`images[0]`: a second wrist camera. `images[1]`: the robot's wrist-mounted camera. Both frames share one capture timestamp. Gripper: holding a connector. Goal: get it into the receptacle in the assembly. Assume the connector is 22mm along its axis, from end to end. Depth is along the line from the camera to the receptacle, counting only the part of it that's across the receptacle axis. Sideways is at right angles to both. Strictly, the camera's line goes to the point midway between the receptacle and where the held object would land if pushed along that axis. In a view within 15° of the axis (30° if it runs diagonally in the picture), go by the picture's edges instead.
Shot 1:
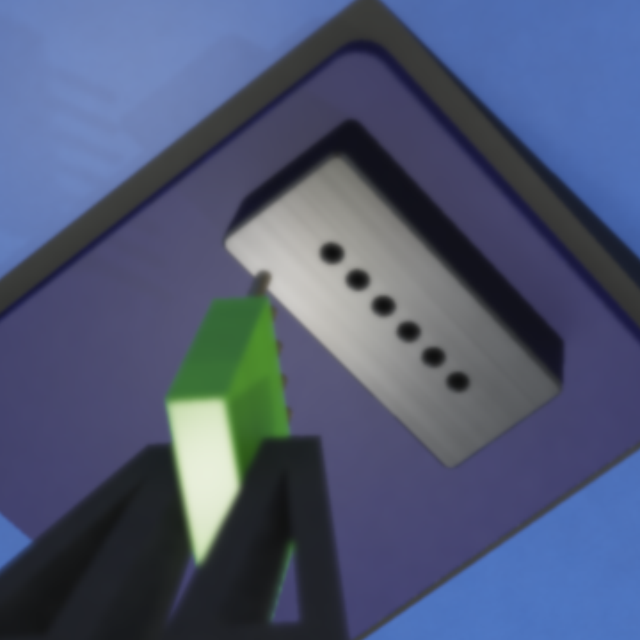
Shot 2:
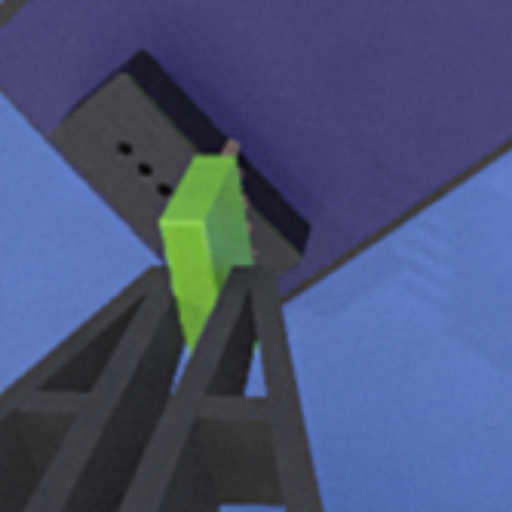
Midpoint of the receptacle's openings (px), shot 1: [396, 319]
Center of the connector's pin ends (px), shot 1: [277, 362]
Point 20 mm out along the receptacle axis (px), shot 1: [363, 447]
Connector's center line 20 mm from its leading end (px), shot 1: [223, 505]
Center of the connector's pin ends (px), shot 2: [243, 213]
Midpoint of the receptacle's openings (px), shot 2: [173, 201]
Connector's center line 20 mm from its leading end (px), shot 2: [204, 306]
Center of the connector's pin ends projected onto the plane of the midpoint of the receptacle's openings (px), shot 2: [252, 193]
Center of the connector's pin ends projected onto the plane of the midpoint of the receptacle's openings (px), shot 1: [287, 335]

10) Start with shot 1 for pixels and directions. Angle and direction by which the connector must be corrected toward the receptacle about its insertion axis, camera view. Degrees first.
35° counterclockwise

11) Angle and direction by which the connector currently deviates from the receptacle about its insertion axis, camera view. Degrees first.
35° clockwise

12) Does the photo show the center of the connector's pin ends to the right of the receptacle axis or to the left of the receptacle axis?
Left

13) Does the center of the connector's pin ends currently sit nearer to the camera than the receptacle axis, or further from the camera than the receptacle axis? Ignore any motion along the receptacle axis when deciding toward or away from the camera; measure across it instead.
Further

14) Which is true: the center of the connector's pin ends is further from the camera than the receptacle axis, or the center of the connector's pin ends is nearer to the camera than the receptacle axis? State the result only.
Further
